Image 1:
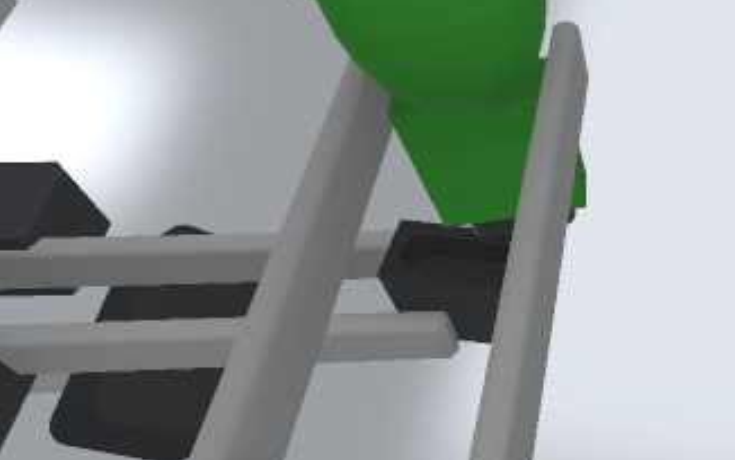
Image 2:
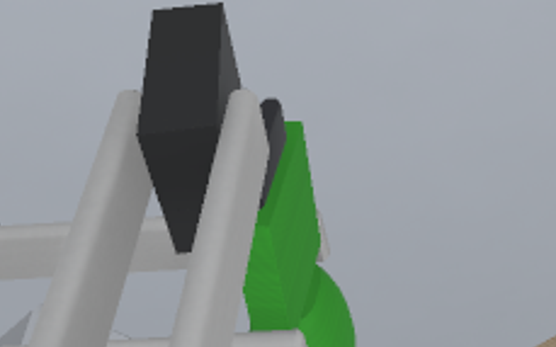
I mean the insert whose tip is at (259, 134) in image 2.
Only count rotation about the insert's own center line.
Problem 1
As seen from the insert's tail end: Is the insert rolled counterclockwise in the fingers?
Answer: Yes
